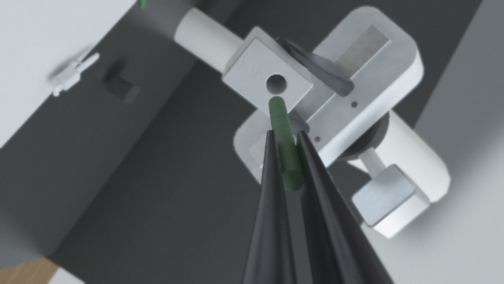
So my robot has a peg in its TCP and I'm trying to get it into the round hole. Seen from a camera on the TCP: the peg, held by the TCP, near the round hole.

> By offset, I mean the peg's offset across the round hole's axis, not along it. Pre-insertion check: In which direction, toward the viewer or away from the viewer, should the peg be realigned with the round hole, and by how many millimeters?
Toward the viewer, 4 mm
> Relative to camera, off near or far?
Far
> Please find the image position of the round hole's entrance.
(276, 84)
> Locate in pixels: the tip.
(276, 103)
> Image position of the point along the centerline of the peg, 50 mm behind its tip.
(286, 156)
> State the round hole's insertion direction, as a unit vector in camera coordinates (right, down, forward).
[0.03, -0.44, 0.90]
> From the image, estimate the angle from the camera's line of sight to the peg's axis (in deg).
21 deg
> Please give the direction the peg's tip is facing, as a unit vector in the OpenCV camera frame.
[-0.01, -0.43, 0.90]
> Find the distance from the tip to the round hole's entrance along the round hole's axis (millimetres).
16 mm
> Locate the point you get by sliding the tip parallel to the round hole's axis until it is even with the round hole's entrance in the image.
(275, 92)
